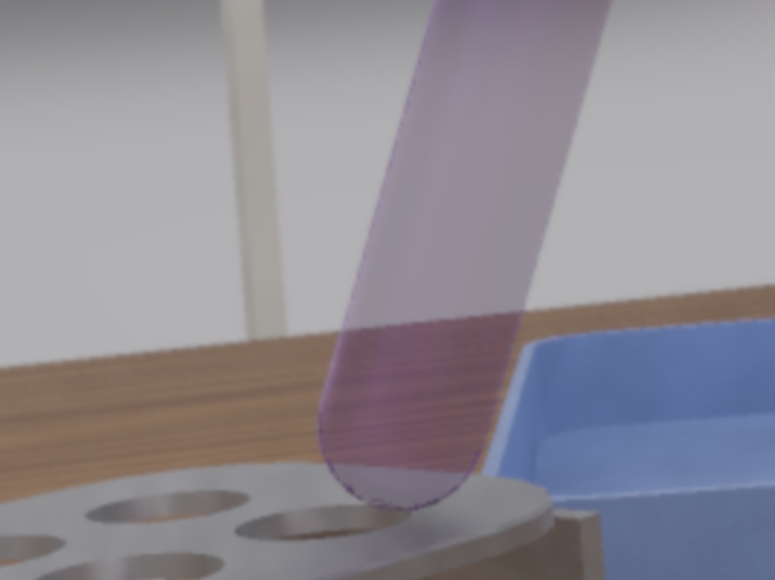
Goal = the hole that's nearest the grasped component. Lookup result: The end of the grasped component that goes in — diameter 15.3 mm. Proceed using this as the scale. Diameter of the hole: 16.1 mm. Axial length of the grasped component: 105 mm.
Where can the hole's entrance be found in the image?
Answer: (323, 521)

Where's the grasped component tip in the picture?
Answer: (379, 504)

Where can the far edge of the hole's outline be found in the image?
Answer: (323, 506)

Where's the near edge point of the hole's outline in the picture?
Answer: (323, 538)

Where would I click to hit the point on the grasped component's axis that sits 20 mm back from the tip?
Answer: (439, 292)

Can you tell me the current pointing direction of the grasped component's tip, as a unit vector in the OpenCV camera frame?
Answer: [-0.27, 0.96, 0.03]

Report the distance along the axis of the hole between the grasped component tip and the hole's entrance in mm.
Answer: 1 mm

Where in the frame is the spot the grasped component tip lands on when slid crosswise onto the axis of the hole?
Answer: (322, 507)

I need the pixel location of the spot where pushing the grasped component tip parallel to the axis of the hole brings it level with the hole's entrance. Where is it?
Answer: (380, 518)

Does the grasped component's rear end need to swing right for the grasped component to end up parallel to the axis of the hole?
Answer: no

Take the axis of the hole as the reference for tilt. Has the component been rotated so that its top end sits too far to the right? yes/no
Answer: yes

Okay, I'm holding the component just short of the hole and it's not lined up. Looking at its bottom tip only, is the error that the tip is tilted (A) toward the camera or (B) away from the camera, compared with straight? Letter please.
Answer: B

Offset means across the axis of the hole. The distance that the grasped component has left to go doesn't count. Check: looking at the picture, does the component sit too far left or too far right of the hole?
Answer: Too far right
